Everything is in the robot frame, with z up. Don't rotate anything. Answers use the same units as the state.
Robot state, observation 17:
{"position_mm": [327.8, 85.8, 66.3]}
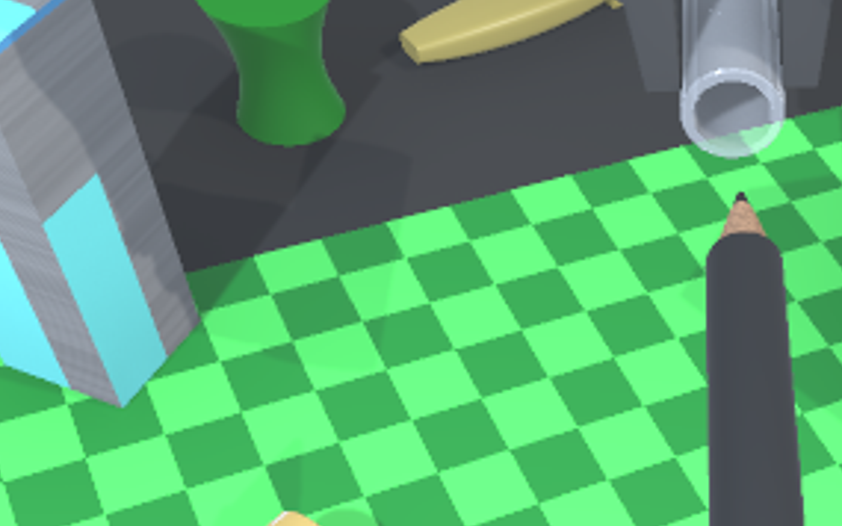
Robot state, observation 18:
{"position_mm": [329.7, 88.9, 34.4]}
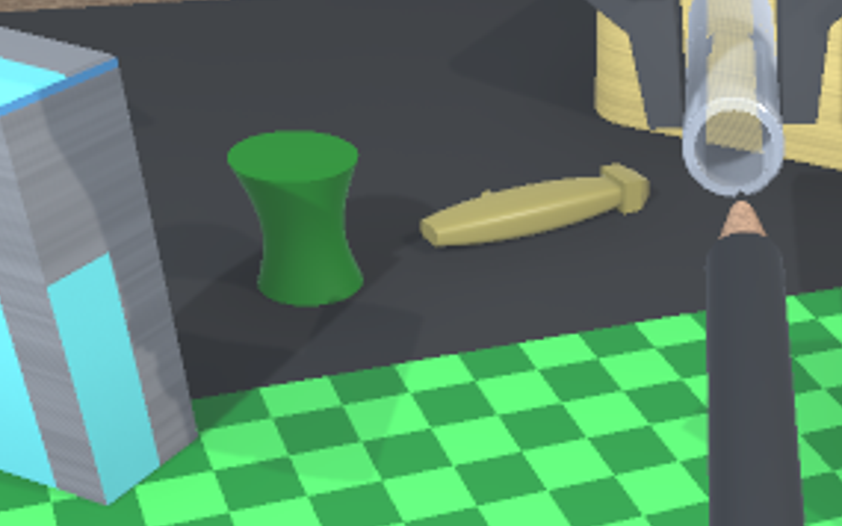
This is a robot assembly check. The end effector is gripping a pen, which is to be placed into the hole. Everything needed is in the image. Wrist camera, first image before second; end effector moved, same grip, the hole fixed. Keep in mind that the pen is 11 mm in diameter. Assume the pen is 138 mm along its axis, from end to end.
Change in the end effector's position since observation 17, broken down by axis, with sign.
[1.9, 3.1, -31.9]
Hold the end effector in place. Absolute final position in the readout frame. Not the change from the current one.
[329.7, 88.9, 34.4]
